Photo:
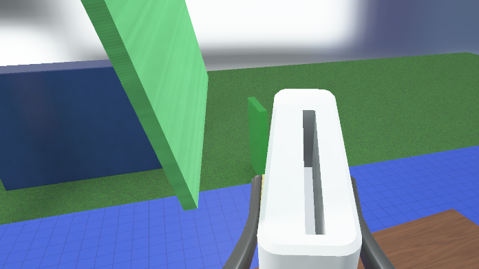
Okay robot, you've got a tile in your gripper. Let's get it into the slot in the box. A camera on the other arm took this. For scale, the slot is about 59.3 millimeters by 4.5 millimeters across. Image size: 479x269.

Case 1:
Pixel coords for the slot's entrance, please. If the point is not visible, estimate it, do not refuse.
(311, 157)

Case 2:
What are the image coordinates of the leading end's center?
(199, 129)

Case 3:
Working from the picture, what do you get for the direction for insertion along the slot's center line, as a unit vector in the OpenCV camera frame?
[0.00, 0.80, 0.60]

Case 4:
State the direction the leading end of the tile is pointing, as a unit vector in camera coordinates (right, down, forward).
[0.13, 0.72, 0.68]

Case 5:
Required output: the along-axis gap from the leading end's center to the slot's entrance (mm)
9.3

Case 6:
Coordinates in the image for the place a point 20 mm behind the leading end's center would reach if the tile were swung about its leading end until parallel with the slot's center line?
(186, 55)

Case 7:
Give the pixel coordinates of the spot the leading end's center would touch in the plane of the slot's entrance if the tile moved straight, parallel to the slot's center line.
(203, 158)

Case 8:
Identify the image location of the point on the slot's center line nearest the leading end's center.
(313, 129)

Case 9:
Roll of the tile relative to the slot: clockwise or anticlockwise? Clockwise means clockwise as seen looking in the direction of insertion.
Anticlockwise

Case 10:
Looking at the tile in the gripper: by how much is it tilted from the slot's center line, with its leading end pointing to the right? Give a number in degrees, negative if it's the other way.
+8

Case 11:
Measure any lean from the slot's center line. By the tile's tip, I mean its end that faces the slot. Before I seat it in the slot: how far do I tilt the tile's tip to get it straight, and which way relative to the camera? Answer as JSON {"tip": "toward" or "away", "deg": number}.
{"tip": "toward", "deg": 6}

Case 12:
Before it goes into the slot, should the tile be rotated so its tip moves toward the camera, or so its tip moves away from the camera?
It should be rotated so its tip moves toward the camera.
